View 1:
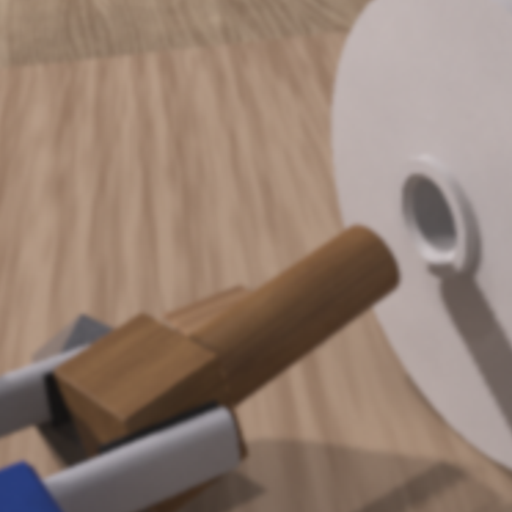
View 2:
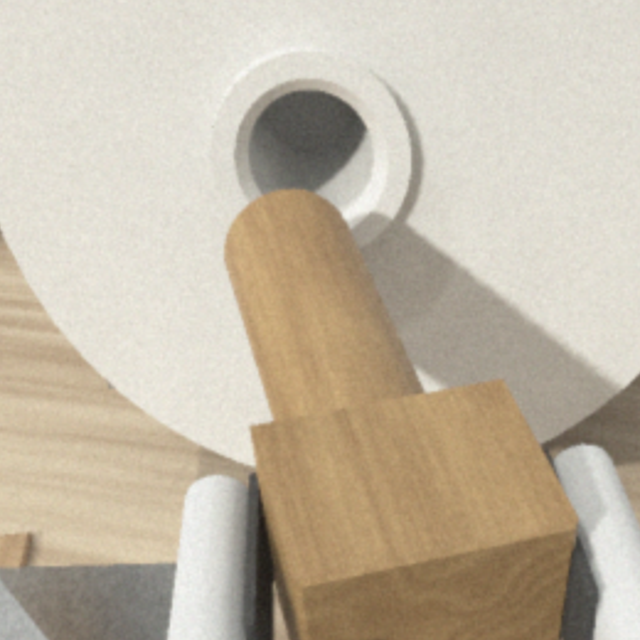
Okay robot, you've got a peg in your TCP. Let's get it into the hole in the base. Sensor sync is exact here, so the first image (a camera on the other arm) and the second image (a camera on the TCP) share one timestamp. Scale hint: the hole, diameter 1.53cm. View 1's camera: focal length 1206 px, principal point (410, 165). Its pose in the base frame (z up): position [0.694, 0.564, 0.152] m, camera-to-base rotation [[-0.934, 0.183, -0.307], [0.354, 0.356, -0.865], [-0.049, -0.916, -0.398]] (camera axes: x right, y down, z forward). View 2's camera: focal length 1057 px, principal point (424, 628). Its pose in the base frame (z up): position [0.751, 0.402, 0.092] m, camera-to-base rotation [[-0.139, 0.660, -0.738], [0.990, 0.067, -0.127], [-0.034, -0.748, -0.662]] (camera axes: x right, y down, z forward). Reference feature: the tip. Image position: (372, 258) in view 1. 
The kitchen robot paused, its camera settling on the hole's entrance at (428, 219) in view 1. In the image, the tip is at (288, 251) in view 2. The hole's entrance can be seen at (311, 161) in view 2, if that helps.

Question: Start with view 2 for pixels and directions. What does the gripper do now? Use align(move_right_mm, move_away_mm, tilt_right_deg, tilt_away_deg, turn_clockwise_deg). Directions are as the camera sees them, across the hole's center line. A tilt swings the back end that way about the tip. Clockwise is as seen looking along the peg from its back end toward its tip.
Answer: align(3.1, -6.6, -11, -8, 0)
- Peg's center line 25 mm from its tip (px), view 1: (274, 327)
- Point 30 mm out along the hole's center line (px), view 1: (291, 266)
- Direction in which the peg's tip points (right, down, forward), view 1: [0.69, -0.45, 0.56]
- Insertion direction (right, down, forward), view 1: [0.82, -0.26, 0.50]
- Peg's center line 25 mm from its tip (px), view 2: (337, 379)
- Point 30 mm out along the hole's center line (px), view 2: (317, 260)
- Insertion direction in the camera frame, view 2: [-0.10, -0.66, 0.75]
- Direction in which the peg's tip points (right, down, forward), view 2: [-0.28, -0.74, 0.61]
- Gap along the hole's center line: 11.0 mm
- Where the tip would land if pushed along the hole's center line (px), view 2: (288, 216)
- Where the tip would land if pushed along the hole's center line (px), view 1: (419, 241)
